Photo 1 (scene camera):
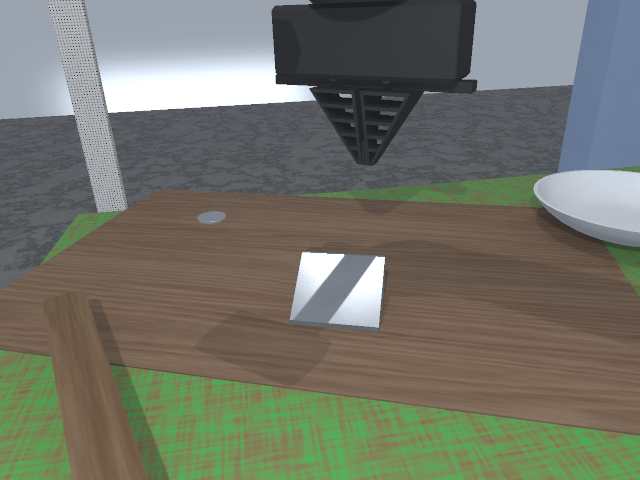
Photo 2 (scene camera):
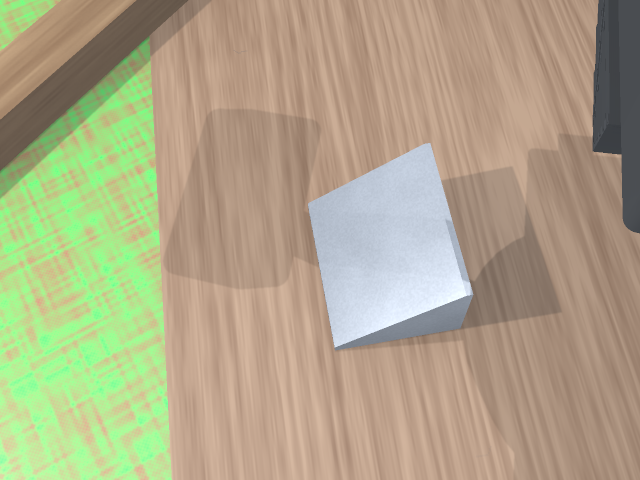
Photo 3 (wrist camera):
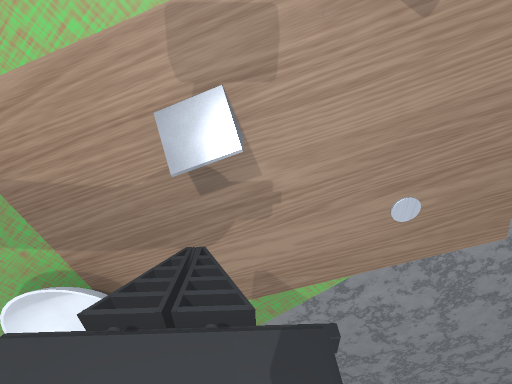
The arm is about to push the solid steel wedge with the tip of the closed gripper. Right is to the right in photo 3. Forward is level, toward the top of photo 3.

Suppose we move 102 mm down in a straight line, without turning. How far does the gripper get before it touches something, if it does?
About 79 mm
